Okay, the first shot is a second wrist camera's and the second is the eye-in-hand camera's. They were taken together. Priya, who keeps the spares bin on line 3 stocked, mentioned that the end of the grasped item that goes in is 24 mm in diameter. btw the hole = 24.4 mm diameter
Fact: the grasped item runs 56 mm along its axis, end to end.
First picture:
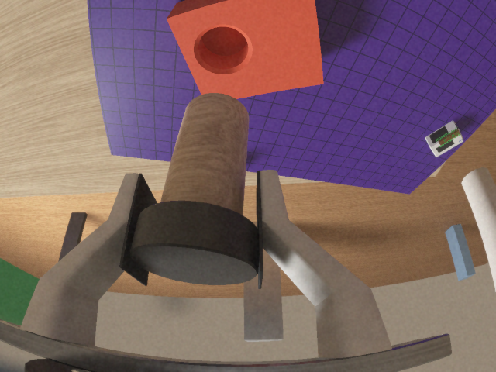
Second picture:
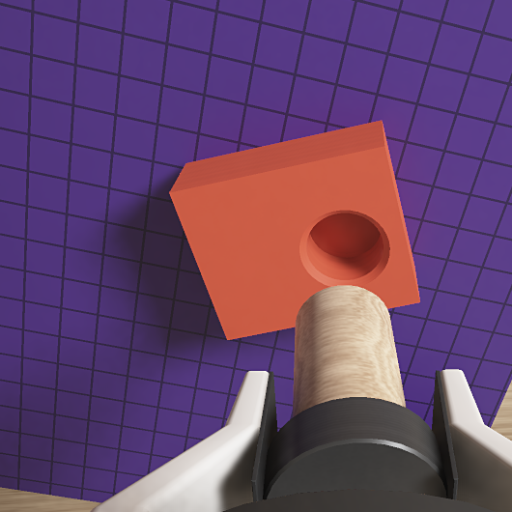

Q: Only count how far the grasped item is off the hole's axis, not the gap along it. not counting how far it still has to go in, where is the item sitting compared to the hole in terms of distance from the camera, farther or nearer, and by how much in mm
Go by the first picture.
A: farther, 4.1 mm

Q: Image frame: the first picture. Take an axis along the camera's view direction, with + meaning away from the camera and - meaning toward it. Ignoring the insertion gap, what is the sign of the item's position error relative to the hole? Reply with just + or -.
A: +

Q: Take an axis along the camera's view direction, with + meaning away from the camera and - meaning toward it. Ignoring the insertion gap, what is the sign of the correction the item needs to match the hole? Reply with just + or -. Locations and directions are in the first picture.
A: -

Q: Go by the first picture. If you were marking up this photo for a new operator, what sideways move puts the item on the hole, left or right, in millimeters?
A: Left, 0.6 mm

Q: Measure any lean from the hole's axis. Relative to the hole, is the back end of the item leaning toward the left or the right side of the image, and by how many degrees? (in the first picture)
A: Toward the left side, 3 degrees

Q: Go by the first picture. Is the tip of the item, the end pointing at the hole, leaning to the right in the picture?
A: Yes

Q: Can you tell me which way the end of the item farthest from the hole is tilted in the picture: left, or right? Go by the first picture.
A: Left
